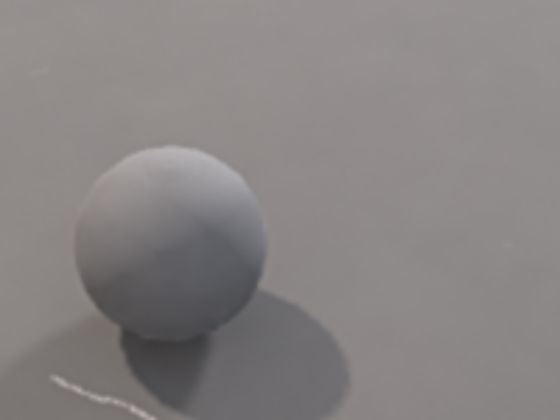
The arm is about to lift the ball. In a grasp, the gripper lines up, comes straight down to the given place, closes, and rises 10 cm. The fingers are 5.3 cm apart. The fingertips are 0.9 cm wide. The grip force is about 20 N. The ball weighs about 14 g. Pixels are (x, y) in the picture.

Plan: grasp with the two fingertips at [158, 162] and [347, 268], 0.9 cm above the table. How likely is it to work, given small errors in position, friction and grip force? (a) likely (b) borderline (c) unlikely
c
